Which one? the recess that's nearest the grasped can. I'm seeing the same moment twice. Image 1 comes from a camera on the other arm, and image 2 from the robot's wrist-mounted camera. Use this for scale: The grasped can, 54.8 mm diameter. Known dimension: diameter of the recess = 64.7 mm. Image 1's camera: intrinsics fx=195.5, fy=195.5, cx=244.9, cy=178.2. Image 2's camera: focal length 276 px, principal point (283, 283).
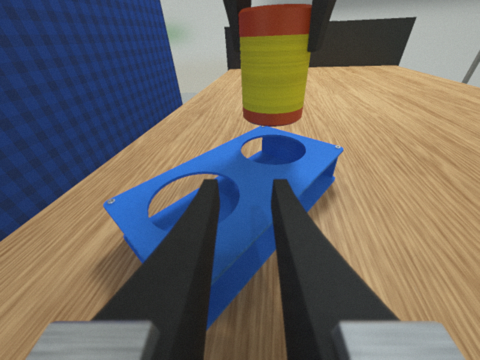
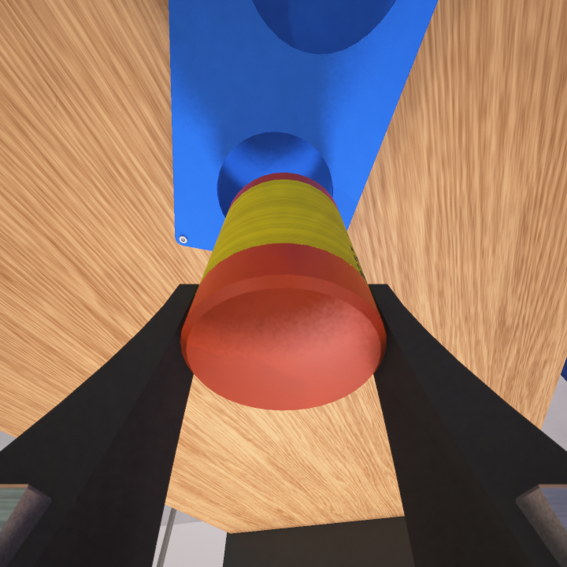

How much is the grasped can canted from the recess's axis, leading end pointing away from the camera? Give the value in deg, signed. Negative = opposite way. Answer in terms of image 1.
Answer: 0
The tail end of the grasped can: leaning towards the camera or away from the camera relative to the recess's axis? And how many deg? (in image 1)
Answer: 0°
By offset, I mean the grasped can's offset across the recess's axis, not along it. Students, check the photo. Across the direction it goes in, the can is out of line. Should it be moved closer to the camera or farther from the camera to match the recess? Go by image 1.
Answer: Closer
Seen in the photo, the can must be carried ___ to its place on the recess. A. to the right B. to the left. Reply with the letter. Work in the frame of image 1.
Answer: A
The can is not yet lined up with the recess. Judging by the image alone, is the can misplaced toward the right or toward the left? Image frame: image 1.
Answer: Toward the left
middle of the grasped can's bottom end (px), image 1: (271, 116)
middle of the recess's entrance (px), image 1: (272, 147)
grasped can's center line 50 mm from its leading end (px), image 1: (274, 54)
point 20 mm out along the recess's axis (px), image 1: (273, 128)
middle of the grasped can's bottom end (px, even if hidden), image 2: (283, 229)
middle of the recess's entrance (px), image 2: (275, 196)
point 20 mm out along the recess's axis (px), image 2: (274, 211)
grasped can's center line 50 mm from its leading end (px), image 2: (283, 295)
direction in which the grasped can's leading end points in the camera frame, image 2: [0.00, -0.61, 0.79]
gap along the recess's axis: 29 mm
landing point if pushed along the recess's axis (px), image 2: (283, 205)
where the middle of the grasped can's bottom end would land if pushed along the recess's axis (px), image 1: (270, 144)
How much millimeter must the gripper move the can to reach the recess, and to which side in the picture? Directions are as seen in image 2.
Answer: 5 mm to the left
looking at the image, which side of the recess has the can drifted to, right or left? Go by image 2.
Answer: right
